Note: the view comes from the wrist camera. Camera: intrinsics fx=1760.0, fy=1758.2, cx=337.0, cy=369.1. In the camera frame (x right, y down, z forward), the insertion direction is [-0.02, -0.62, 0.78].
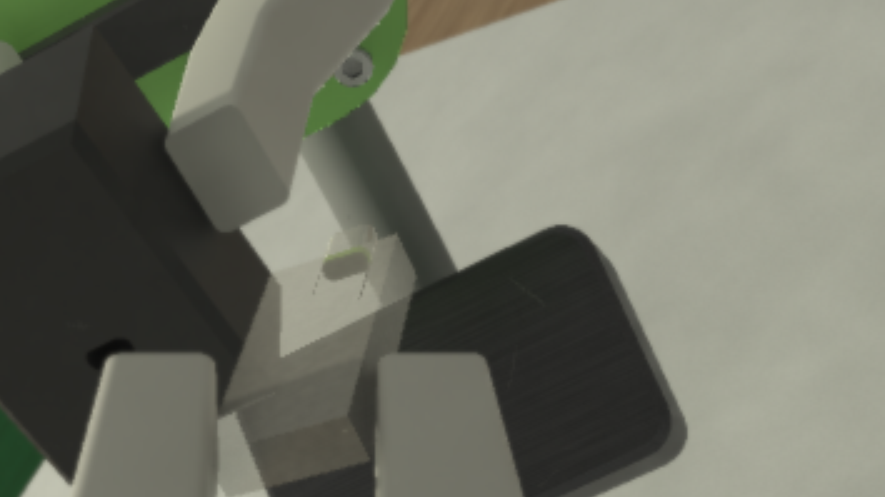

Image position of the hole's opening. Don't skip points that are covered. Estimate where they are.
(110, 354)

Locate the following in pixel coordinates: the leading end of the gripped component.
(354, 238)

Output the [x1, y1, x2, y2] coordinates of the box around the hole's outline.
[86, 337, 134, 370]

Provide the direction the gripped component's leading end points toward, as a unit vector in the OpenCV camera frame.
[0.16, -0.55, 0.82]

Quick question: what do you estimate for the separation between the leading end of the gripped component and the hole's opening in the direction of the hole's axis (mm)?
3.2

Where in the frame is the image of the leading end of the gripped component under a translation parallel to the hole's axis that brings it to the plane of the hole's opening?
(353, 214)

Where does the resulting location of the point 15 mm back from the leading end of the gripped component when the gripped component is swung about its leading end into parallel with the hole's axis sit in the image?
(360, 363)

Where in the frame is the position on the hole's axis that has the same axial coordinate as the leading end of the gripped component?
(107, 379)

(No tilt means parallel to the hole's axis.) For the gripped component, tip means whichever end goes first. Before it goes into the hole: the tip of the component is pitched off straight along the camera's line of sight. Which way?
Away from the lens

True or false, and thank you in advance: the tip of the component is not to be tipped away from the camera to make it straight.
True

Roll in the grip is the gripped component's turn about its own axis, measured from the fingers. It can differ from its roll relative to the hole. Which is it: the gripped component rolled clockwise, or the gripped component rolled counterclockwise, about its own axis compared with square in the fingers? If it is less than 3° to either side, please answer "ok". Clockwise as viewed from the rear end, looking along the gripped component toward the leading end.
Counterclockwise

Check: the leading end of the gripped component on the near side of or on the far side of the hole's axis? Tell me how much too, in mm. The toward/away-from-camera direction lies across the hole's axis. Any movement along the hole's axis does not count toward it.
14.6 mm to the near side

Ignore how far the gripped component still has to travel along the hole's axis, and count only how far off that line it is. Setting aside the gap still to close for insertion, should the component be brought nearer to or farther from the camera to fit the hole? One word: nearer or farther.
farther

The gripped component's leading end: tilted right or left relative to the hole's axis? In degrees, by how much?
11° right

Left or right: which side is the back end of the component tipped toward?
Left

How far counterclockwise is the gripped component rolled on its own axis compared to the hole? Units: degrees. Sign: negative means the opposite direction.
-5

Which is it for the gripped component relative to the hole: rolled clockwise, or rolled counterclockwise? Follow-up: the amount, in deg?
5° clockwise

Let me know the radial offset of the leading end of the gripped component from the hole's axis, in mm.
23.4
